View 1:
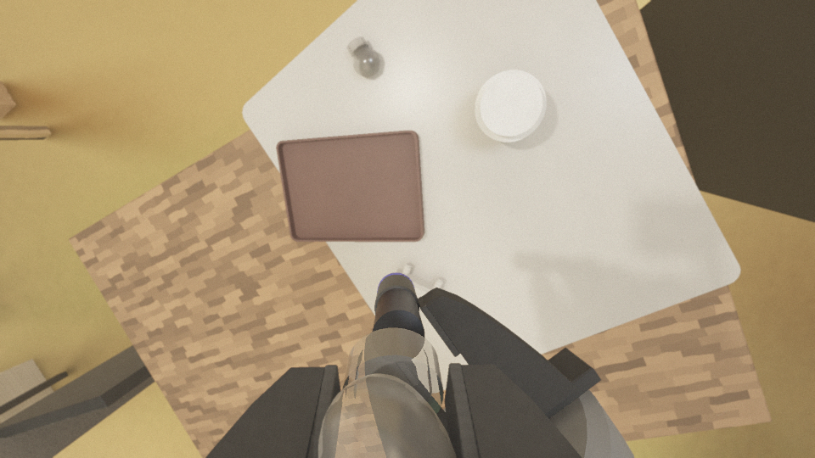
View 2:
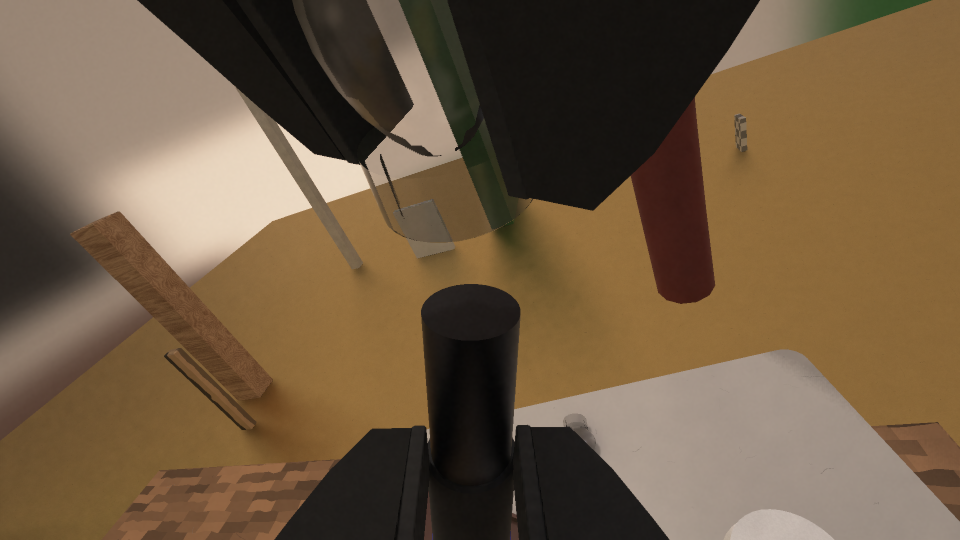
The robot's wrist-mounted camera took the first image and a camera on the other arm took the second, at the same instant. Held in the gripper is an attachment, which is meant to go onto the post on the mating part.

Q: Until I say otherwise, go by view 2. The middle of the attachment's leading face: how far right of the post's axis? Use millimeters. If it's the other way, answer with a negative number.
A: -1
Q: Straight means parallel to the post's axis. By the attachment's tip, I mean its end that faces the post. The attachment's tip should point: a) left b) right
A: a
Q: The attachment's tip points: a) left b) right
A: b
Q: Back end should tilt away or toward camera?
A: away
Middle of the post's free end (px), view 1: (398, 336)
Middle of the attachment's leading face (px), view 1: (393, 365)
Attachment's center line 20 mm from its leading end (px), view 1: (392, 452)
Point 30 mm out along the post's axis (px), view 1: (401, 391)
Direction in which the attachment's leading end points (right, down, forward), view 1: [-0.03, -0.33, 0.94]
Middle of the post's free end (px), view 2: (470, 309)
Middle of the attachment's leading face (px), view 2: (459, 192)
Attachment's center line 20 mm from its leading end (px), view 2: (414, 15)
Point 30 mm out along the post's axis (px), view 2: (470, 87)
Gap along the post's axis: 18 mm
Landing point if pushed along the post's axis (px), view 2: (461, 307)
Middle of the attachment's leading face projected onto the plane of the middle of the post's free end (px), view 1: (392, 338)
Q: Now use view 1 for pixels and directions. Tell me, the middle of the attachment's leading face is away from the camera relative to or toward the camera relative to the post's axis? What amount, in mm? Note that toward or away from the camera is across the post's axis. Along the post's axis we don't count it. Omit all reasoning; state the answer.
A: 0 mm
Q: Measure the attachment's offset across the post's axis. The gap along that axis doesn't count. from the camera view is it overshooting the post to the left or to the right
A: to the left
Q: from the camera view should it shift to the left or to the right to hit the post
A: to the right
